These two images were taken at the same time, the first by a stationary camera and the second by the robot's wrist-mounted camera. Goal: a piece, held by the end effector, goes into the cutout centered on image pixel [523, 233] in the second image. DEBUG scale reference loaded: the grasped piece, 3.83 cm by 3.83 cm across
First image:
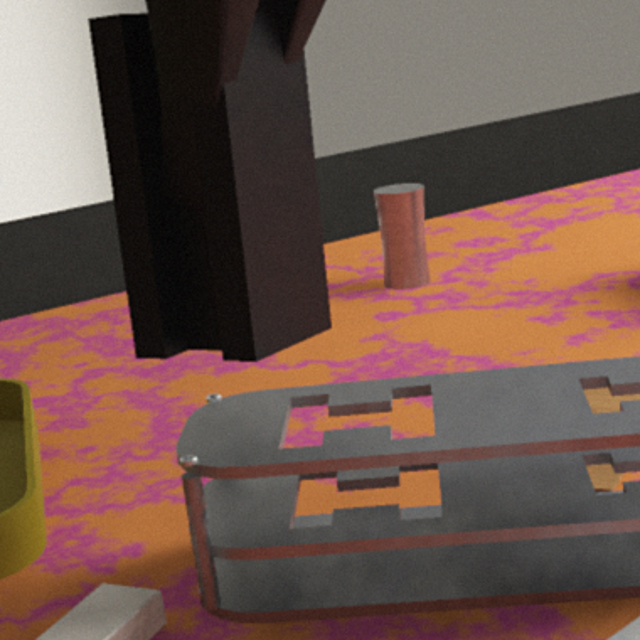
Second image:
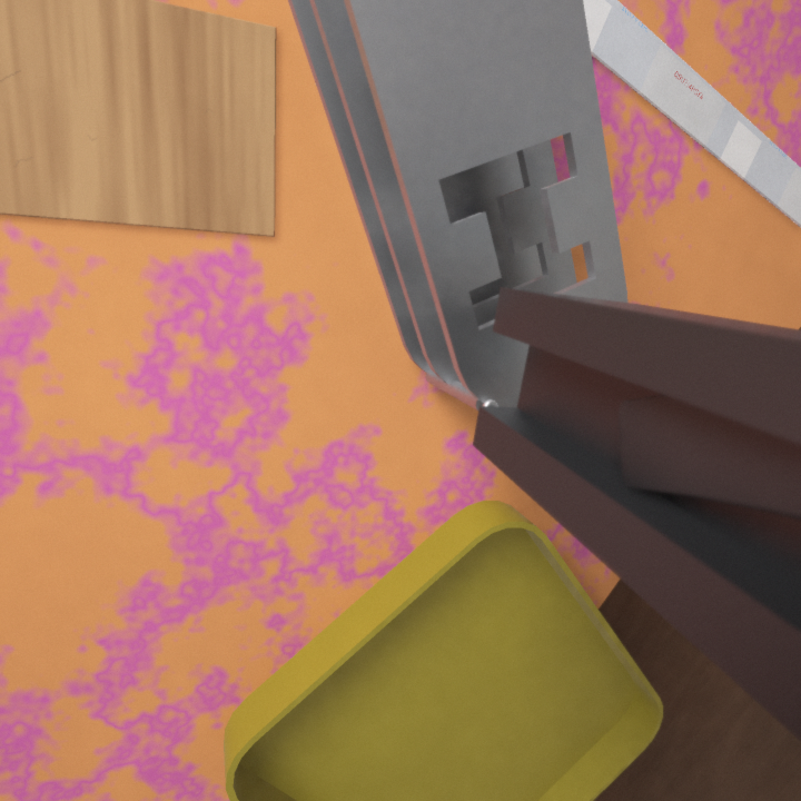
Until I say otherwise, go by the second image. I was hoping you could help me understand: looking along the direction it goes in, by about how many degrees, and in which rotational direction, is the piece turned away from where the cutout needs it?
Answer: 27° clockwise
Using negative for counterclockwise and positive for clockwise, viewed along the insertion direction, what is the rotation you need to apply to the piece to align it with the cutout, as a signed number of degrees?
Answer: -27°
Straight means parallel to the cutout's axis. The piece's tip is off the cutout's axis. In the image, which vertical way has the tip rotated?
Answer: Up
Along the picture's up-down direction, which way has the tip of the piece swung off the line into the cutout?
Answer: Upward
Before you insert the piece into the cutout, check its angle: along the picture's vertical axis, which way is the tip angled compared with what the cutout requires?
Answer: Up
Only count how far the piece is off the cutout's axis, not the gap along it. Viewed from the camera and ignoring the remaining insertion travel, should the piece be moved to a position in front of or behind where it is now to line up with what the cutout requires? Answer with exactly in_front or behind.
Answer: in_front
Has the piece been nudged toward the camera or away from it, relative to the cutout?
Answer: Away from it
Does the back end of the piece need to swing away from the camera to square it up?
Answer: Yes
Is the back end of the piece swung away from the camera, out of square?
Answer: No
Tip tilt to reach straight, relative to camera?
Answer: 4° toward the camera.
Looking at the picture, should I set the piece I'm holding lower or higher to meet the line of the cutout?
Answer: higher
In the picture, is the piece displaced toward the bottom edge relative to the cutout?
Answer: Yes
